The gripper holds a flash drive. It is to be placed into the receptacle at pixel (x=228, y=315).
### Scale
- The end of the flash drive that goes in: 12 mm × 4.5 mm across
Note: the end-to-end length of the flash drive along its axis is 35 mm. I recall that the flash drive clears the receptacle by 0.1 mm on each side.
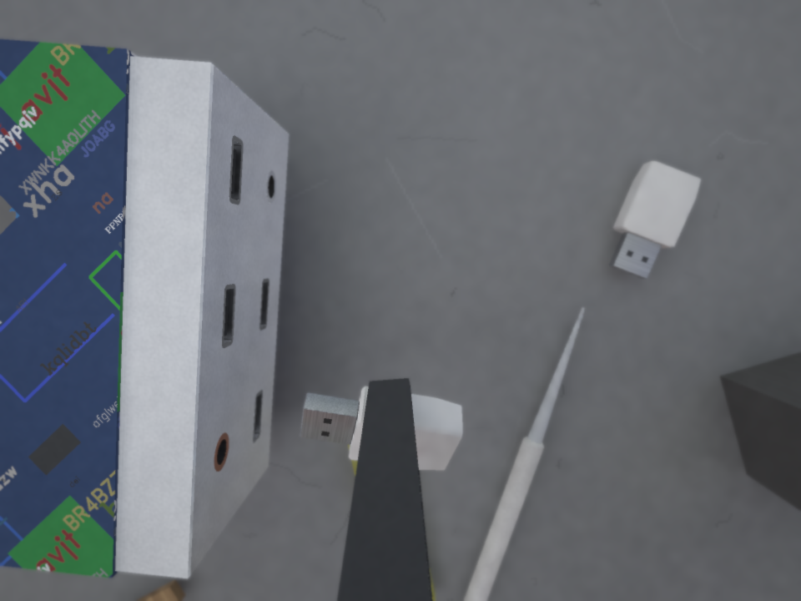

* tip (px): (303, 415)
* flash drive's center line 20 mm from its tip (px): (389, 428)
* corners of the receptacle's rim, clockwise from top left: (226, 289), (234, 288), (231, 340), (223, 344)
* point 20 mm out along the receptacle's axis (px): (316, 323)
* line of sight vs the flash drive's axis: 87.2°
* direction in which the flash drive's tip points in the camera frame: [-0.98, -0.18, -0.10]
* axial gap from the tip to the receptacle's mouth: 18.6 mm
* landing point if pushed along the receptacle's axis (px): (222, 407)
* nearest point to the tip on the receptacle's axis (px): (310, 323)
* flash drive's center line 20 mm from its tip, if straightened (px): (390, 423)
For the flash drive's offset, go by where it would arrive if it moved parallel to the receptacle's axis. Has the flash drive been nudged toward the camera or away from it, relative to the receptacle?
Away from it
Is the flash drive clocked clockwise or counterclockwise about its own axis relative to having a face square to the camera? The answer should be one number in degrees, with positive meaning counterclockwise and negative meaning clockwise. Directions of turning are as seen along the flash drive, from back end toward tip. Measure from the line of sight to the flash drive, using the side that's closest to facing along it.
-33.2
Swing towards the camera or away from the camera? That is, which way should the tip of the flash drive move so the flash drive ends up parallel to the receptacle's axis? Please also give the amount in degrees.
8.1° away
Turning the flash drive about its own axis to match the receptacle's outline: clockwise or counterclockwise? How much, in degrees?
37.1° clockwise
